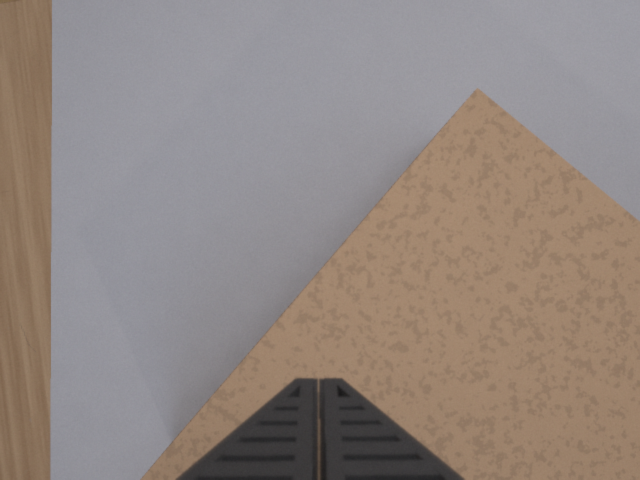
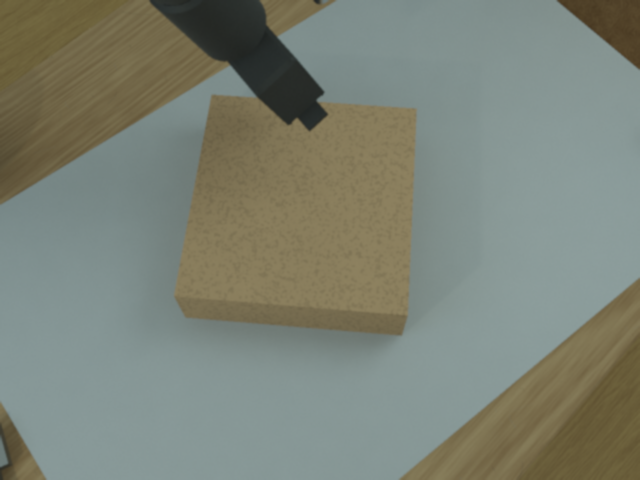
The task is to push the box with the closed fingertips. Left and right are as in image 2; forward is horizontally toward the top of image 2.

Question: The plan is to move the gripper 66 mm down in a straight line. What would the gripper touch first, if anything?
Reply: The box
